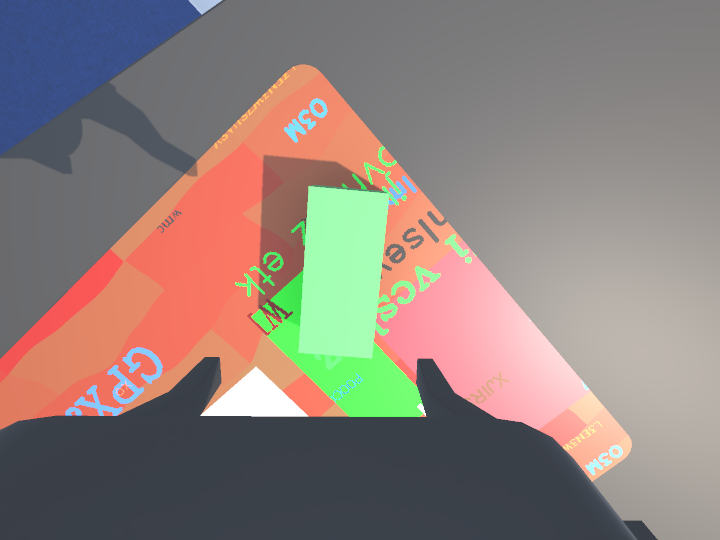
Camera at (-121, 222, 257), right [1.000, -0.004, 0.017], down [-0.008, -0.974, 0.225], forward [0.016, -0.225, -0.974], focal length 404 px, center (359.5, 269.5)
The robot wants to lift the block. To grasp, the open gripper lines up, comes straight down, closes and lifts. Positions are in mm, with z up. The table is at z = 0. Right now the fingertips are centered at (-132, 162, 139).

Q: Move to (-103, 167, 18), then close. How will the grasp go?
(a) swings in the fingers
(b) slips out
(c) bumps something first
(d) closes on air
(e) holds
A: c

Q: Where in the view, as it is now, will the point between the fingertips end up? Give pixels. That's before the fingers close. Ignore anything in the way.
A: (382, 268)

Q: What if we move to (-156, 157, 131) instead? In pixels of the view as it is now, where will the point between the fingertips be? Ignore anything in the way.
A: (251, 374)
